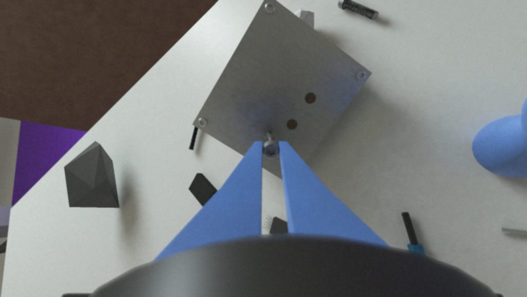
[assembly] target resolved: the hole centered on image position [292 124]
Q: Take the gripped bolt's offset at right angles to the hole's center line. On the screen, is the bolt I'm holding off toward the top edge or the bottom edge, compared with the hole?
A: bottom

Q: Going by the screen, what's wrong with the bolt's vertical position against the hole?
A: It's low

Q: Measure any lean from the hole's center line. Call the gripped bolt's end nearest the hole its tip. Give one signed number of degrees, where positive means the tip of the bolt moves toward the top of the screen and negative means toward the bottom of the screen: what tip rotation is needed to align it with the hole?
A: -3

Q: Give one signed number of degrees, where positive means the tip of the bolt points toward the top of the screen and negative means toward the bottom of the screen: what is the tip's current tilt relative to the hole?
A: 3

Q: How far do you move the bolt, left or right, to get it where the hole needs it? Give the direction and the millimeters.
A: 15.4 mm right

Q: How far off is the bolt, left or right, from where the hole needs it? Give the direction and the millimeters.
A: 15.4 mm left

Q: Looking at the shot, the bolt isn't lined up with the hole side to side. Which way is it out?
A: Left
